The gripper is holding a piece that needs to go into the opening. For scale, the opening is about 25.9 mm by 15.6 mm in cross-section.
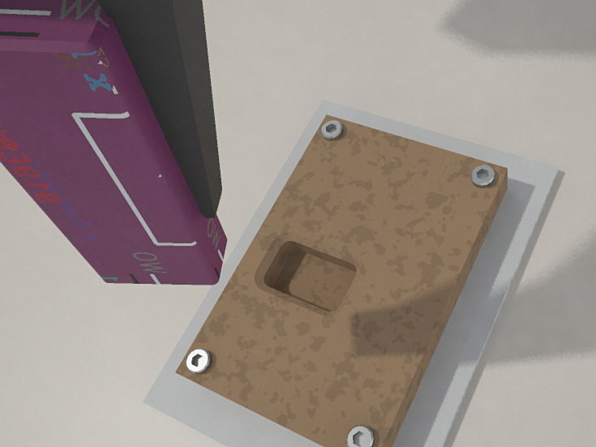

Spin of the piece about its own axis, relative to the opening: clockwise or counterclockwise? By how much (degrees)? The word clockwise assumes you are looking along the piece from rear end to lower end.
25° counterclockwise
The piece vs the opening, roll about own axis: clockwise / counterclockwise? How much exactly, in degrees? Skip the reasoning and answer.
25° counterclockwise
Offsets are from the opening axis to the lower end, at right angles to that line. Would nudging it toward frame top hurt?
No
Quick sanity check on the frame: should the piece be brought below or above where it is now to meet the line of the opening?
Above
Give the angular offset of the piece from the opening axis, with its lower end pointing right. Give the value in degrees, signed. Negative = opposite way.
-12
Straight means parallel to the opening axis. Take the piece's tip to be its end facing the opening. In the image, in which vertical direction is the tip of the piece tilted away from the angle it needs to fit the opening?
Down
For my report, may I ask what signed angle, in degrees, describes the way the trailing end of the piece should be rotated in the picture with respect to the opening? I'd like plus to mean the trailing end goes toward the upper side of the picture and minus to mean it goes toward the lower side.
-8°
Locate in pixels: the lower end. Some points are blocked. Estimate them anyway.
[168, 260]
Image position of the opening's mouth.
[307, 272]
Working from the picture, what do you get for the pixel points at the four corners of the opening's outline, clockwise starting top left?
[283, 235], [358, 263], [333, 312], [257, 280]
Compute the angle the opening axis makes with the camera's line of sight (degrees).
30
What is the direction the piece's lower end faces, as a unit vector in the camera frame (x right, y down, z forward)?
[-0.05, 0.51, 0.86]
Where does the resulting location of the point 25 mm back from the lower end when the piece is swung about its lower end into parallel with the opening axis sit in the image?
[80, 198]
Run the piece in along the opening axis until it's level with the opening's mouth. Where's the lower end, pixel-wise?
[263, 328]
